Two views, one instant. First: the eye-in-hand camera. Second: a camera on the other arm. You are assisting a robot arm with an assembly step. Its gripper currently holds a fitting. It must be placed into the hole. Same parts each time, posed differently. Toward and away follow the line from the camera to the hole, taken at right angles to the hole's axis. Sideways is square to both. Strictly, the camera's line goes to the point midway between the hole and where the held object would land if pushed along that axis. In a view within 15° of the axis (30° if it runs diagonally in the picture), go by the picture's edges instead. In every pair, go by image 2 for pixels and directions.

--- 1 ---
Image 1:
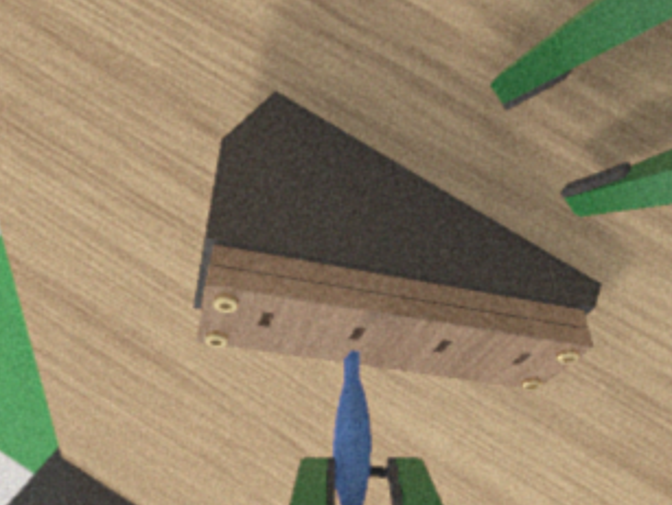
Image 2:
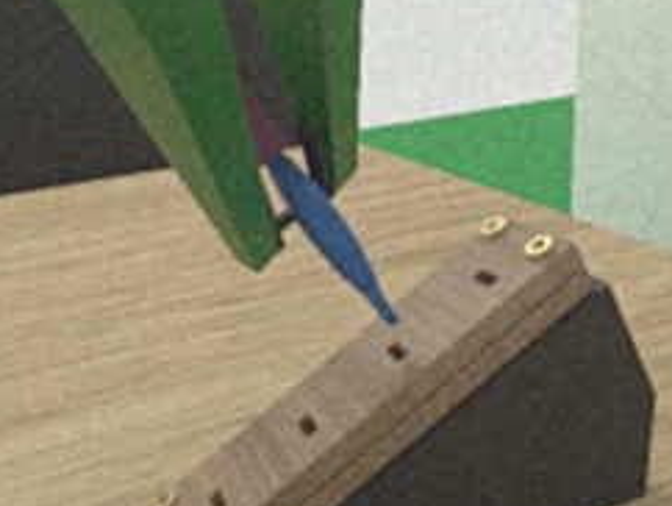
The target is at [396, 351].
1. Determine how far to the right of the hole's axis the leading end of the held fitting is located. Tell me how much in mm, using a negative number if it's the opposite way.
3
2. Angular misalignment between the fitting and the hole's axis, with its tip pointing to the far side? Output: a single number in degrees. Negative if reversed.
-4
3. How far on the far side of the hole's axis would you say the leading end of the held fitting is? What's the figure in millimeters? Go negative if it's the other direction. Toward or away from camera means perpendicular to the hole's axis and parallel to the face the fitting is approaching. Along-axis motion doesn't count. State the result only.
-2
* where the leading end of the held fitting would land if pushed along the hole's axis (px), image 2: [409, 347]

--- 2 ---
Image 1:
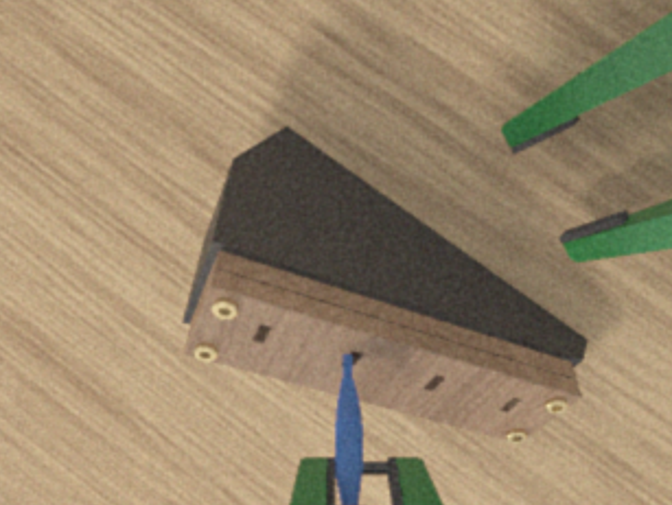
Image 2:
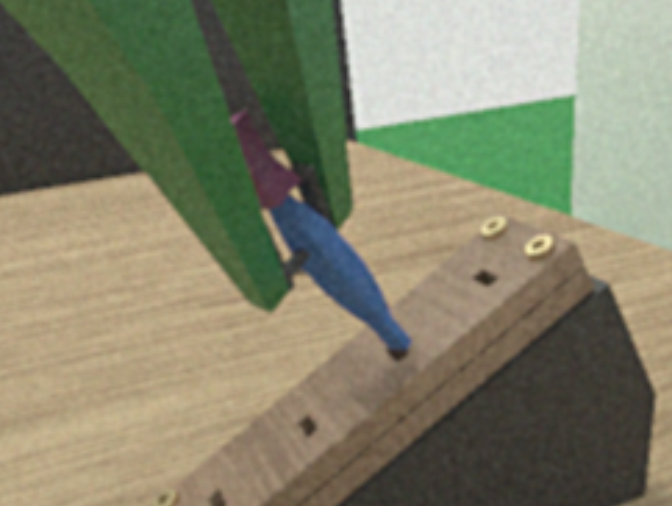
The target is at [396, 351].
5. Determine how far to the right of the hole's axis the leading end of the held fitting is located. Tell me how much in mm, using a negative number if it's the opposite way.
2
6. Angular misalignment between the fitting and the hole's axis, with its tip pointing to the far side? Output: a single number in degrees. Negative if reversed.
-4
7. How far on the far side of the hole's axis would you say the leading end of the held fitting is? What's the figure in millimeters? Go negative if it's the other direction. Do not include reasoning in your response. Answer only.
0
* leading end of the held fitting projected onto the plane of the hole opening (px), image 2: [402, 347]

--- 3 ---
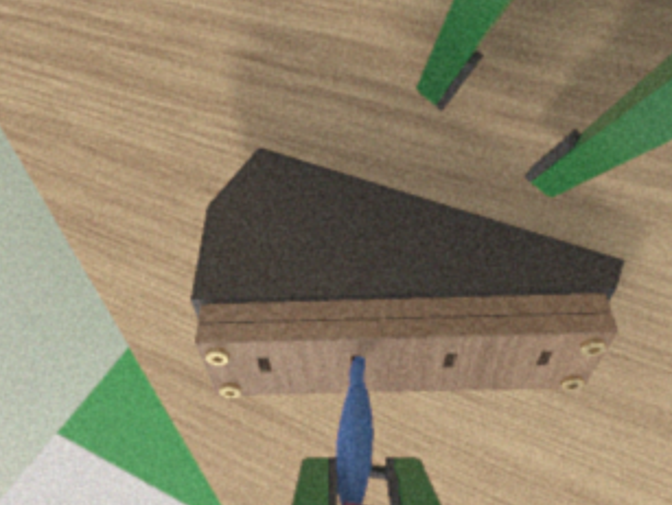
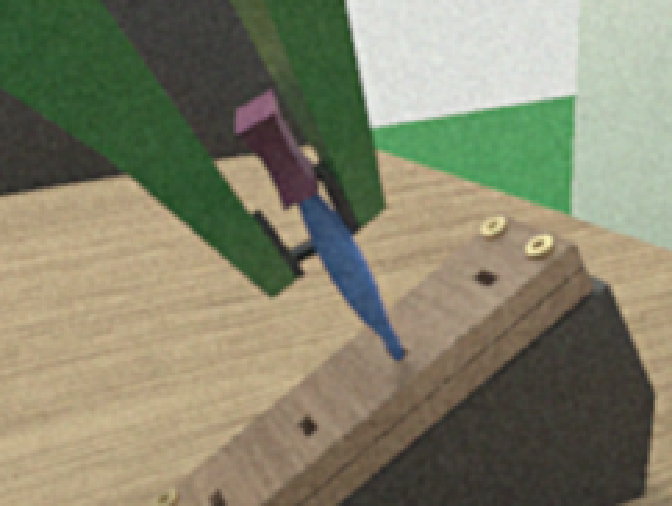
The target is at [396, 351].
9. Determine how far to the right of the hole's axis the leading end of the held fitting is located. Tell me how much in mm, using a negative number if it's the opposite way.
0
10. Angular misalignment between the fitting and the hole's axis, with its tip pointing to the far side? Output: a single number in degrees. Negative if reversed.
2
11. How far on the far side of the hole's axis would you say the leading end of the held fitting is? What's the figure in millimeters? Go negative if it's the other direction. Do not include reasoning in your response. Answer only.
-2
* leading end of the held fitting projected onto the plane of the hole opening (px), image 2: [400, 355]

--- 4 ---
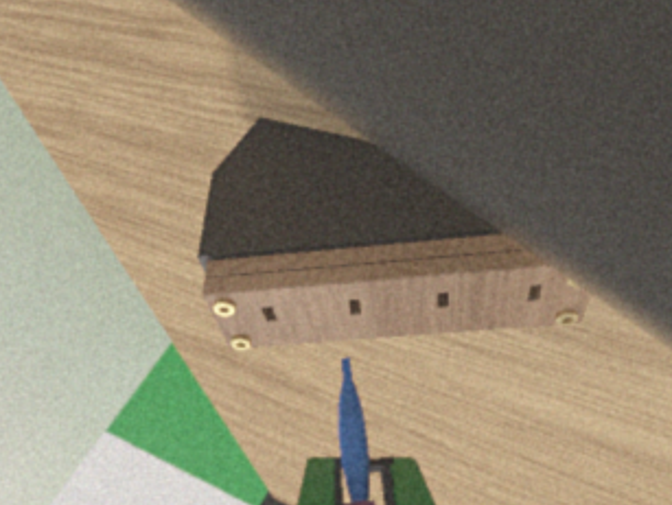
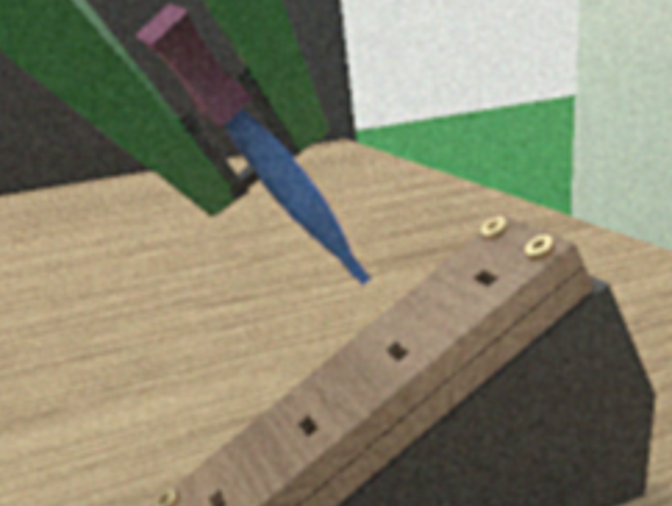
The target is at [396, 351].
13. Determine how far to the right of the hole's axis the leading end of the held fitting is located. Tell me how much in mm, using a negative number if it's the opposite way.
3
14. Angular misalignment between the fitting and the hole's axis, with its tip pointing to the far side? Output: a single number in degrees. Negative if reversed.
5
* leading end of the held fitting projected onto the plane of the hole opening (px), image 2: [407, 343]

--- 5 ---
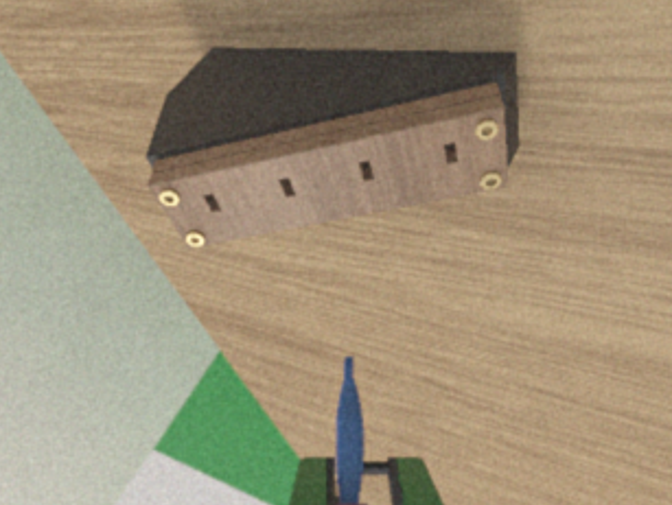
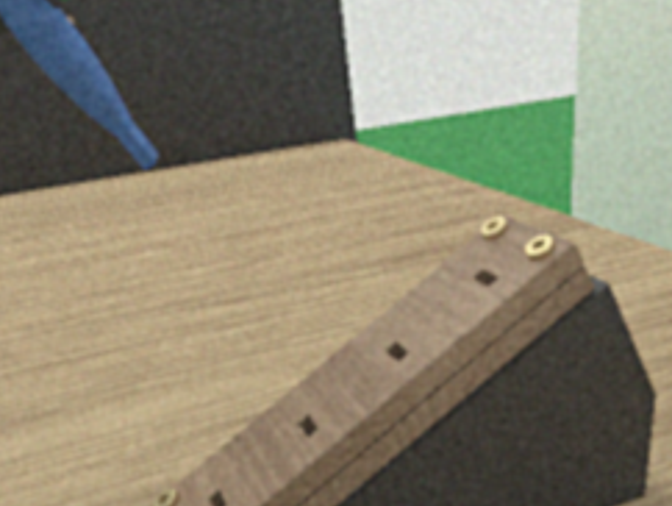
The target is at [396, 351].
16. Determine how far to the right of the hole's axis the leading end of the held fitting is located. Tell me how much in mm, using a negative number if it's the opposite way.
-17
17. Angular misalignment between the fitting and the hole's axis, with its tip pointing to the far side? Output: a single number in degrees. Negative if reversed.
0
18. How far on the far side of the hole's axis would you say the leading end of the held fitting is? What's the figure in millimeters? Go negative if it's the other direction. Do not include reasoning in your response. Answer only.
17
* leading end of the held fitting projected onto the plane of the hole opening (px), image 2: [318, 365]
